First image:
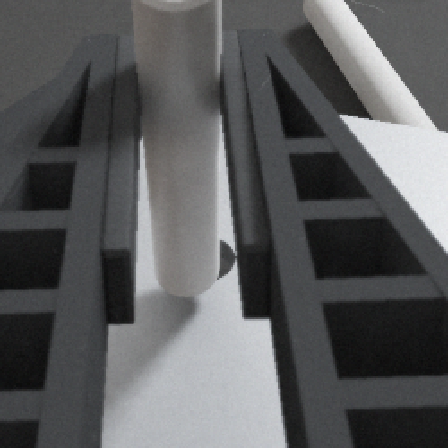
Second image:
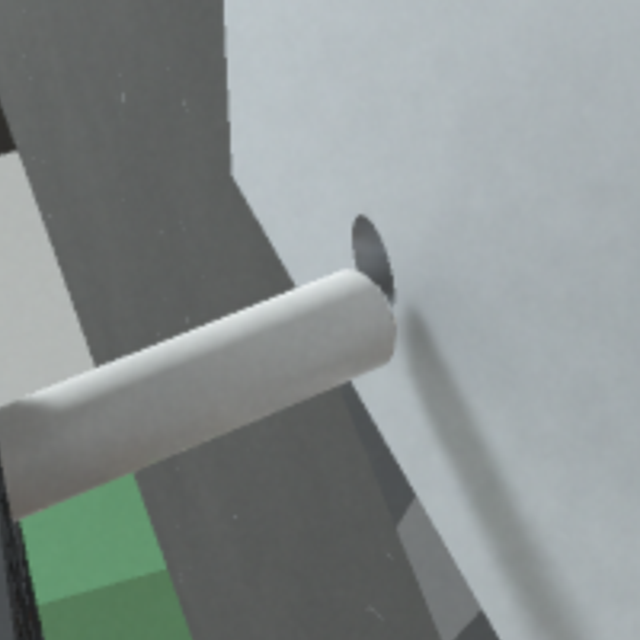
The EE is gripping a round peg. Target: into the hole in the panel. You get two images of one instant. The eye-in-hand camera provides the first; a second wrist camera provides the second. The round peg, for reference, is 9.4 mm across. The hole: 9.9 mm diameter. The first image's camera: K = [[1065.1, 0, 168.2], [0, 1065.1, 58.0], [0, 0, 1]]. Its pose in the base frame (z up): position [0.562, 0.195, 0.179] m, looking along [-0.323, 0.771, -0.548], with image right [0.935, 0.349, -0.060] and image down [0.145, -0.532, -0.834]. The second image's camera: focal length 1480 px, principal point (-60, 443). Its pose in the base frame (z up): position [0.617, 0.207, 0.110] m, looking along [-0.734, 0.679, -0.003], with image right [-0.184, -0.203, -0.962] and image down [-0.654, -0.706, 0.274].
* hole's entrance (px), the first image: (202, 258)
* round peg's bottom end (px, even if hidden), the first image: (186, 270)
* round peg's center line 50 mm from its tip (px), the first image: (177, 38)
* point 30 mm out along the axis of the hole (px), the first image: (192, 94)
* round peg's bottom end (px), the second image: (368, 316)
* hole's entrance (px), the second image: (372, 266)
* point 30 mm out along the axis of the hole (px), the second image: (59, 355)
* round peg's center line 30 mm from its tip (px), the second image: (76, 436)
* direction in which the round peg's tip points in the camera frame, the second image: [0.90, -0.36, 0.26]
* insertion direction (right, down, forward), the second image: [0.96, -0.27, 0.00]
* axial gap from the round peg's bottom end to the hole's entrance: 2.7 mm
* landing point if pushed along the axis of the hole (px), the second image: (397, 308)
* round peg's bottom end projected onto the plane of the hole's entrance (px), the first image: (187, 283)
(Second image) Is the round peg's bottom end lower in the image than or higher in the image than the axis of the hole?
lower
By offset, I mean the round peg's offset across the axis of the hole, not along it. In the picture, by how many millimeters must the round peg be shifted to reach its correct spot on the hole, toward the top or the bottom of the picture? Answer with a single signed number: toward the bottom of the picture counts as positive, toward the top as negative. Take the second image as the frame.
-4.2 mm
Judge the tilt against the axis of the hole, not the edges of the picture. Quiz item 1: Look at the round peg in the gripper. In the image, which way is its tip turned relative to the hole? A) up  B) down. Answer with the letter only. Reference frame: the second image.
A
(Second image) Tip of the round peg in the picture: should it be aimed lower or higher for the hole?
lower
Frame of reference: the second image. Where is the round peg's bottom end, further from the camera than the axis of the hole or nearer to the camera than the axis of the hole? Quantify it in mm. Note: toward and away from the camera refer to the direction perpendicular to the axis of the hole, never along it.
nearer, 3.5 mm
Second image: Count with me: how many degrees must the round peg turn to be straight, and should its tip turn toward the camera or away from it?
15 degrees, toward the camera.
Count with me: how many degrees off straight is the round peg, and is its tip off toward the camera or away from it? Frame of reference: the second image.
15 degrees, away from the camera.
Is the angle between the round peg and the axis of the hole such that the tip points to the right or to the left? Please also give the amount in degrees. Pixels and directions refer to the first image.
left, 1°
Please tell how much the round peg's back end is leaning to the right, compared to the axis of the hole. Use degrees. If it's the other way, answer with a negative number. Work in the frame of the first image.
1
